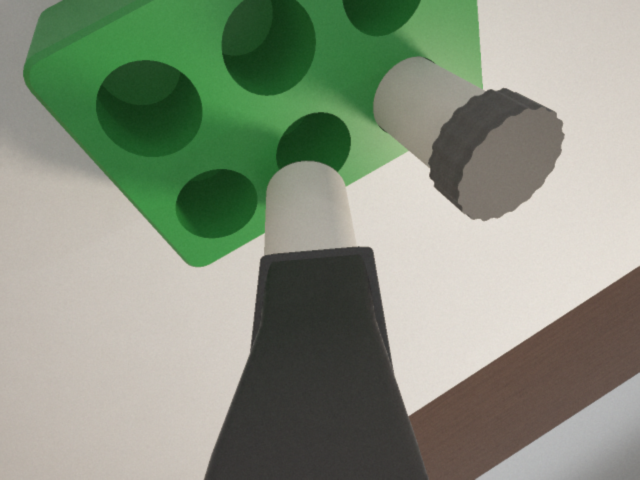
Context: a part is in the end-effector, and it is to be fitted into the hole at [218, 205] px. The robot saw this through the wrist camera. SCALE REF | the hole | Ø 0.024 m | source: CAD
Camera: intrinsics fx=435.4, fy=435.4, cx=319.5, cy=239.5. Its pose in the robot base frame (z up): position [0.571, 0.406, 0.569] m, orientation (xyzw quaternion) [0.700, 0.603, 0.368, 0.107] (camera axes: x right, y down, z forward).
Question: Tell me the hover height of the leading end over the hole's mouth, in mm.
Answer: 8.3 mm
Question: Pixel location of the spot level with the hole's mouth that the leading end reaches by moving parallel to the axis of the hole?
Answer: (296, 179)
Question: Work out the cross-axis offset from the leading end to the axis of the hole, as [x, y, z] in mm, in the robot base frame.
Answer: [2.9, -24.7, 0.0]
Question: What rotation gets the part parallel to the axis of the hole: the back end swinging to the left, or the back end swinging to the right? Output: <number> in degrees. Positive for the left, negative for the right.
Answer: -18
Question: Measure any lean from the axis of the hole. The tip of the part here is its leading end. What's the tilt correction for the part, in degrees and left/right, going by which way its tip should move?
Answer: 18° left
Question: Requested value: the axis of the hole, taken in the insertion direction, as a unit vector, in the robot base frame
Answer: [0.00, 0.00, -1.00]
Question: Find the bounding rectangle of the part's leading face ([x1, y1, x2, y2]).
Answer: [270, 162, 341, 221]
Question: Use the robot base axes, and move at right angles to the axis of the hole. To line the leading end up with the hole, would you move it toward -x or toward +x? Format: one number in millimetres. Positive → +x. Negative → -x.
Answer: 2.9
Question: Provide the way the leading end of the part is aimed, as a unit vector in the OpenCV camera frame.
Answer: [-0.07, -0.67, 0.74]
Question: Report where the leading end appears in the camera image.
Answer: (306, 193)
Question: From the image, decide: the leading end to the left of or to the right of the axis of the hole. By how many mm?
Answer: Right, 24.3 mm
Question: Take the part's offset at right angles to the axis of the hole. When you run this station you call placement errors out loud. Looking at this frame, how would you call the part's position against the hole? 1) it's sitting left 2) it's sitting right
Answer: 2
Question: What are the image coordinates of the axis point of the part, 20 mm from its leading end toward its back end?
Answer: (309, 239)
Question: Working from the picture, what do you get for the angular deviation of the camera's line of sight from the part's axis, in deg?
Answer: 36°
